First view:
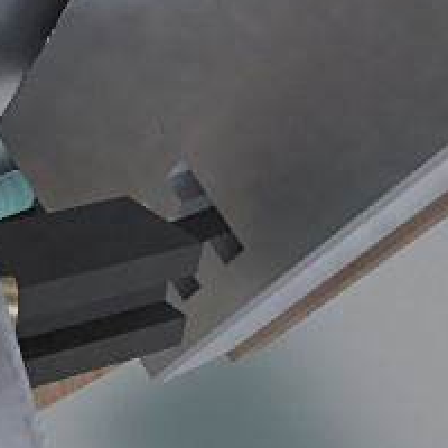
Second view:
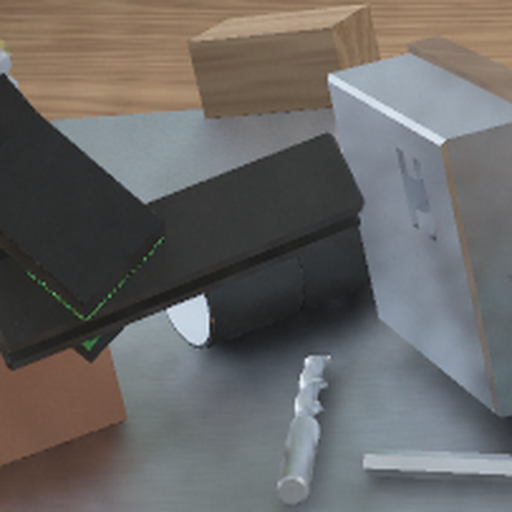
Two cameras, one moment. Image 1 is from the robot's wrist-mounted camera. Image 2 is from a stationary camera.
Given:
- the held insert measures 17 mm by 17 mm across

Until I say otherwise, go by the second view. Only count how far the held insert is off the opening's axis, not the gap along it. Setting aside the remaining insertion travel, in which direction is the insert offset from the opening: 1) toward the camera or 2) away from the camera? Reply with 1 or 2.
2
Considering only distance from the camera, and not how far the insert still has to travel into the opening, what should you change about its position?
Move it closer to the camera
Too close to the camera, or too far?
Too far.
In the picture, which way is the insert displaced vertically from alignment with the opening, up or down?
Up
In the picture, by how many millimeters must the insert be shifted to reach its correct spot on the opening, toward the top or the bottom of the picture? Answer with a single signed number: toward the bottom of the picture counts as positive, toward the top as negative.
+6.3 mm
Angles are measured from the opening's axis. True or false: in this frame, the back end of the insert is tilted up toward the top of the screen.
False
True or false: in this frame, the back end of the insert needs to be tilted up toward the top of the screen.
True
